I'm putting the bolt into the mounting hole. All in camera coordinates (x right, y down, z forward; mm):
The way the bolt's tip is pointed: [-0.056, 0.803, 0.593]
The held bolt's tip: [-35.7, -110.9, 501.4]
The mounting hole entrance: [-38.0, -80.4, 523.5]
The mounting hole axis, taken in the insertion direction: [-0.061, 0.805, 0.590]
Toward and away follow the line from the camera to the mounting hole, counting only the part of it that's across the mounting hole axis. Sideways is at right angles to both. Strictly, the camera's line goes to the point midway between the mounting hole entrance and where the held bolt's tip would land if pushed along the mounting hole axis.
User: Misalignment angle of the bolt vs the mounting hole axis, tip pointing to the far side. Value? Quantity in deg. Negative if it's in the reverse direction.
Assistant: 0
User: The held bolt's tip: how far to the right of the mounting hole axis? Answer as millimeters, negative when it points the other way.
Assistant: -0.1
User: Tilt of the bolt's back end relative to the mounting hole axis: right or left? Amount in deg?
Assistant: 0°
